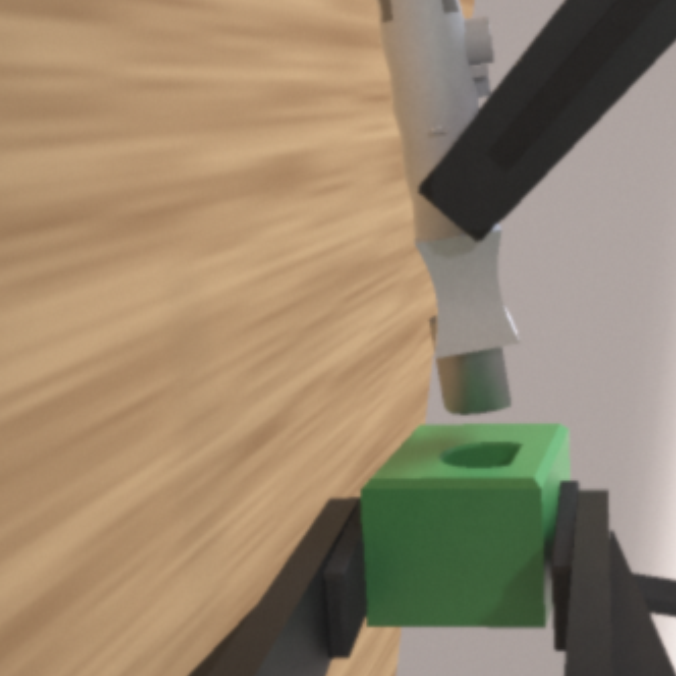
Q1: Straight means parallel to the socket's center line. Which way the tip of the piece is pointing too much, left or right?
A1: It points too much to the right.
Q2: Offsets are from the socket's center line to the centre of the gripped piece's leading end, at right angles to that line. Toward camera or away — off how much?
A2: 9.8 mm away from the camera.
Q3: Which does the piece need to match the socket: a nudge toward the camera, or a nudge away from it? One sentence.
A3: It needs a nudge toward the camera.
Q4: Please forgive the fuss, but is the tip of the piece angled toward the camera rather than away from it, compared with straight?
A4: No
